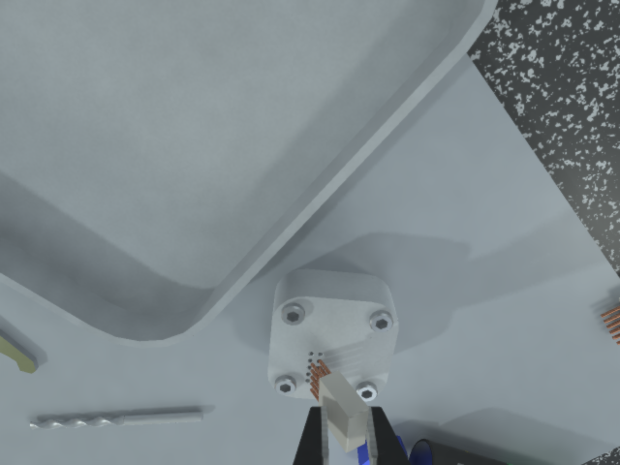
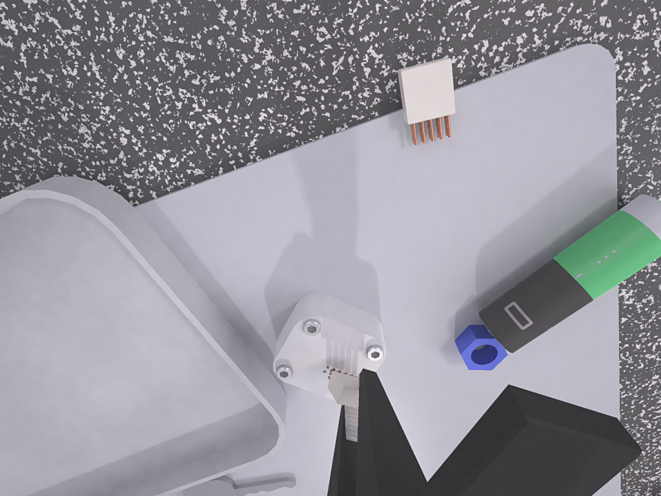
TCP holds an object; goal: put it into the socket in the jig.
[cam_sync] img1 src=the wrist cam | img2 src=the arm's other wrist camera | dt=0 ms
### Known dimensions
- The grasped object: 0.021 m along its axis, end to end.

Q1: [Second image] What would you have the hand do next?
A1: Swing the object's back end 14° left and 26° farther from the camera, pivoting on its tip. Roll it 6° clockwise, as seen from its back end. Shift the object 1.6 mm left. Then push it straight in.
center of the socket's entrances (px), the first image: (313, 368)
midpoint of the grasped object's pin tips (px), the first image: (315, 375)
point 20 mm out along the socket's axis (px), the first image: (314, 424)
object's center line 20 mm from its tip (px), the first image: (354, 427)
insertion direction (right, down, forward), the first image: [0.00, -0.45, 0.89]
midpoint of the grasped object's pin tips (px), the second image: (342, 377)
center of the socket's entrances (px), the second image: (338, 374)
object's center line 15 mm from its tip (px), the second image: (354, 391)
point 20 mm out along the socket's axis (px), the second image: (339, 419)
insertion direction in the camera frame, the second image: [0.00, -0.45, 0.89]
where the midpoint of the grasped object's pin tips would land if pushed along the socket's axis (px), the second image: (342, 374)
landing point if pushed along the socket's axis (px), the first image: (315, 372)

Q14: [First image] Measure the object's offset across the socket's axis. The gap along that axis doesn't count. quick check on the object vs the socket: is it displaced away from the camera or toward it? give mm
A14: away from the camera, 1.5 mm
